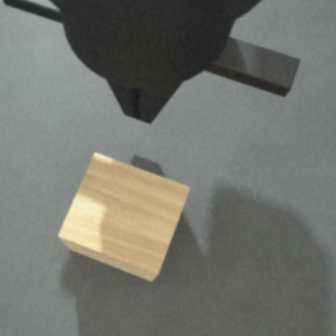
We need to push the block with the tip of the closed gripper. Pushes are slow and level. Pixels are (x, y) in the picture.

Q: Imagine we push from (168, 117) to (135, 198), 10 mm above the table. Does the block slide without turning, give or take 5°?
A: Yes
